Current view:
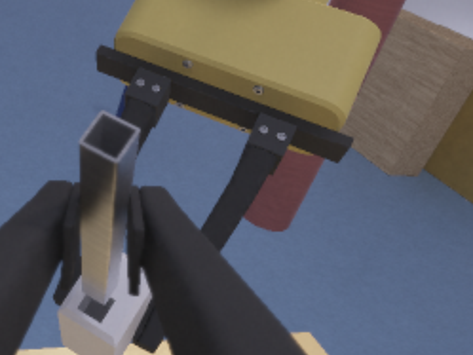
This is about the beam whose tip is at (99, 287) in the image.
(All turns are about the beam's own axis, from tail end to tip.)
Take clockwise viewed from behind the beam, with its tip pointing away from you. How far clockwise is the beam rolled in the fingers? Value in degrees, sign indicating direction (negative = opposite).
28

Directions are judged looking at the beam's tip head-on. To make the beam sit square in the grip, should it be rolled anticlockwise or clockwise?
clockwise

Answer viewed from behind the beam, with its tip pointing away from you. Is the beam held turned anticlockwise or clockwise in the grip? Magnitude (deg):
clockwise, 28°
